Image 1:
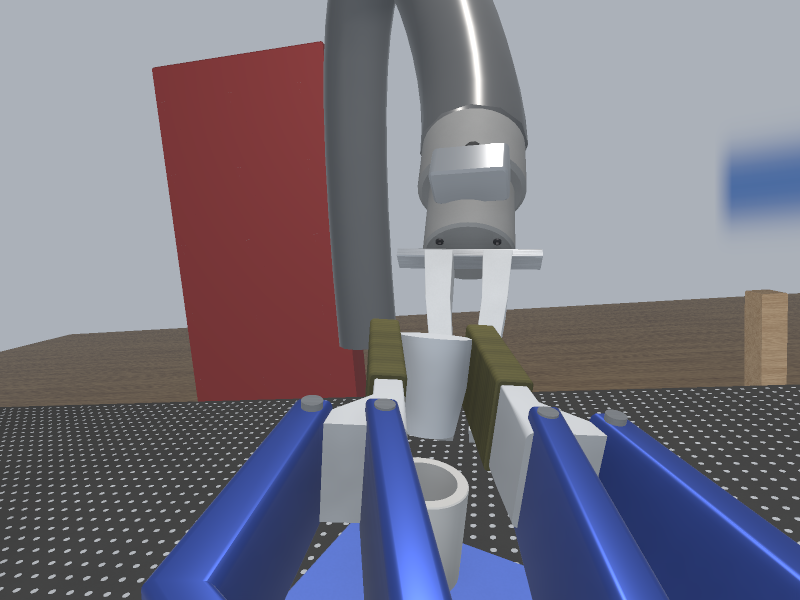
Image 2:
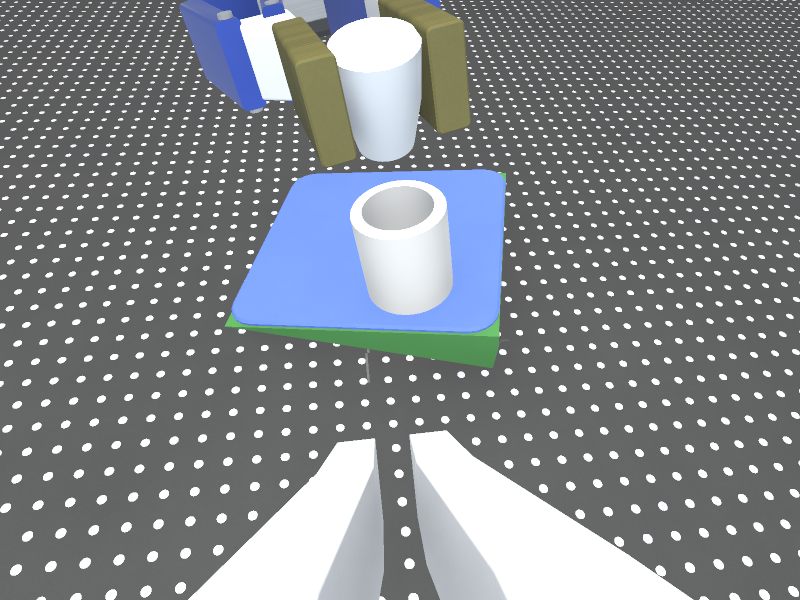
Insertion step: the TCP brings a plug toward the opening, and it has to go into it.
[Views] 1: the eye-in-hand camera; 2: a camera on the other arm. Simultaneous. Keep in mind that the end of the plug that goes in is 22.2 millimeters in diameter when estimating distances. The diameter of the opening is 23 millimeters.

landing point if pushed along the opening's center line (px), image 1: (422, 488)
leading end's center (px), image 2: (386, 141)
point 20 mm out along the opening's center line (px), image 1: (428, 425)
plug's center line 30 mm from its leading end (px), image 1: (435, 337)

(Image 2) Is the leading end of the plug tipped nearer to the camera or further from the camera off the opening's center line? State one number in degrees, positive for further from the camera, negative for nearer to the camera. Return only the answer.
11
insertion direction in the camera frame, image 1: [-0.08, 0.98, 0.20]
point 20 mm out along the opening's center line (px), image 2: (388, 150)

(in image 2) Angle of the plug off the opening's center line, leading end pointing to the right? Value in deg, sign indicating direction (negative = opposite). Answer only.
-2
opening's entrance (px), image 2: (397, 207)
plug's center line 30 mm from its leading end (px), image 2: (374, 45)
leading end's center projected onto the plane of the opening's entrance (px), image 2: (395, 198)
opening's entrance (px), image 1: (423, 480)

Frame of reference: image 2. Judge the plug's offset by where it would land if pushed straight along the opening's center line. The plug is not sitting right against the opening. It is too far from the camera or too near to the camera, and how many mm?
Too far from the camera, by 5 mm.
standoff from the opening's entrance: 20 mm
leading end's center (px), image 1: (428, 431)
